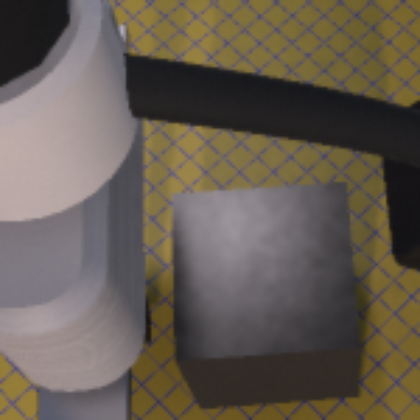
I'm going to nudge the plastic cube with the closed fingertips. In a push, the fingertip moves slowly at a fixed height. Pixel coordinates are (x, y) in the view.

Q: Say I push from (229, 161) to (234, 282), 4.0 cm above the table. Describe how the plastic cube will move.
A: It slides, and turns counterclockwise by about 25° (seen from above).
